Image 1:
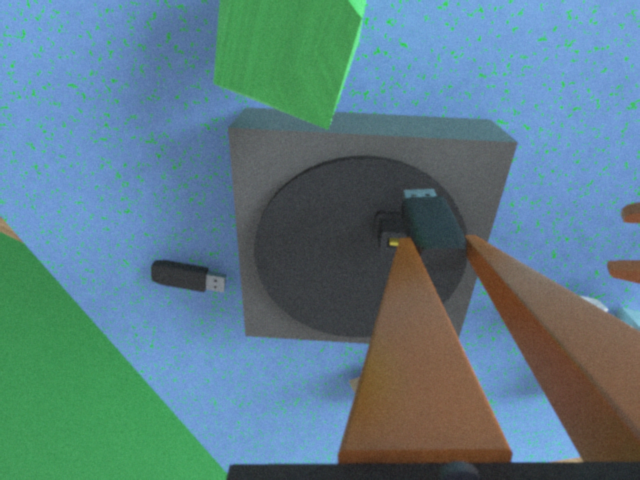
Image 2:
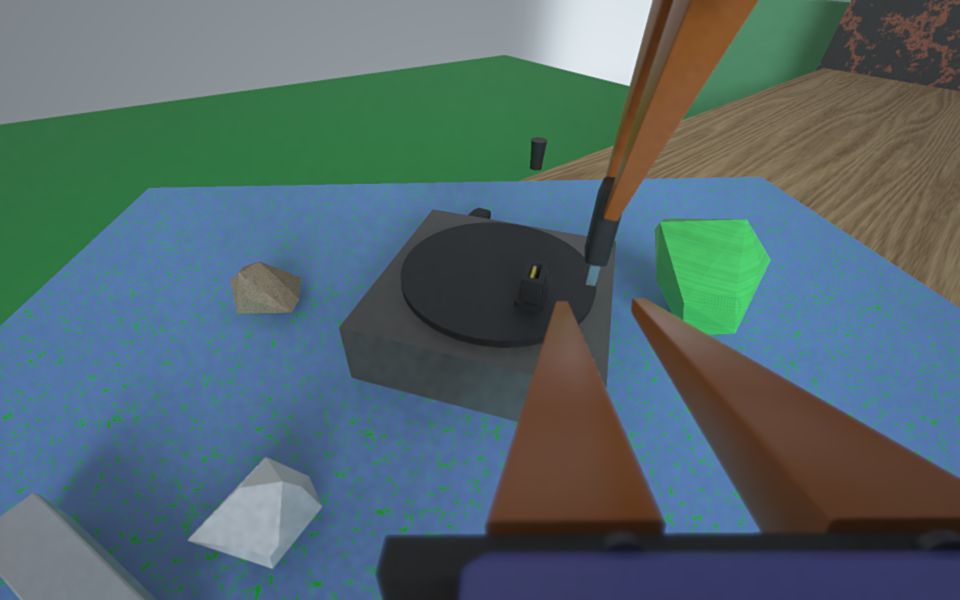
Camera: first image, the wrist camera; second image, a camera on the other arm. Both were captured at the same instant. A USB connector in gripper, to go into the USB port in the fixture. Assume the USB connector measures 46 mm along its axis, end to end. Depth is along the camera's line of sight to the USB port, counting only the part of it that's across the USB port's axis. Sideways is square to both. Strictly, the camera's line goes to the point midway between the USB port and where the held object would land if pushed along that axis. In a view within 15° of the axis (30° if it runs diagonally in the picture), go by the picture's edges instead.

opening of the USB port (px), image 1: (401, 243)
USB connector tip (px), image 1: (418, 194)
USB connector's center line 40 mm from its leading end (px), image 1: (438, 248)
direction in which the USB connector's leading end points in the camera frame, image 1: [0.05, -0.52, 0.85]
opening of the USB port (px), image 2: (535, 270)
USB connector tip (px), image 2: (589, 277)
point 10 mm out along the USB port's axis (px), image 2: (538, 253)
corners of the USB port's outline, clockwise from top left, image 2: (532, 262), (542, 264), (538, 279), (527, 277)
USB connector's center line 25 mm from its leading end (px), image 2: (602, 231)
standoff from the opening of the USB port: 3.7 mm
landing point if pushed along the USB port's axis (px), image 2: (588, 284)
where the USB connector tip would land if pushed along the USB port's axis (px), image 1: (416, 190)
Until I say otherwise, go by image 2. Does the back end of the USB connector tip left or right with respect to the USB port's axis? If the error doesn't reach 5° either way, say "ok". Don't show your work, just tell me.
ok
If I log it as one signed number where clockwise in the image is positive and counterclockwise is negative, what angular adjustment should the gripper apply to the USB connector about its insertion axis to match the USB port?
6.0°
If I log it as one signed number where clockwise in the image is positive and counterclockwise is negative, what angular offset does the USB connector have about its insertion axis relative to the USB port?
-6.0°
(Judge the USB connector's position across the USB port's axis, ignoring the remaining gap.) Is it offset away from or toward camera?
Toward
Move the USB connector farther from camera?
Yes
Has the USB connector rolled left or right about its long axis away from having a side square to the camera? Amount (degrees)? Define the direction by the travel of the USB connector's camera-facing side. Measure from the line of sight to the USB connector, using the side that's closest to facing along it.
right, 9.9°
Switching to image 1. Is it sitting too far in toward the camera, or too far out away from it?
Too far in toward the camera
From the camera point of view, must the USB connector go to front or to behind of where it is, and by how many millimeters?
To behind, 22.7 mm
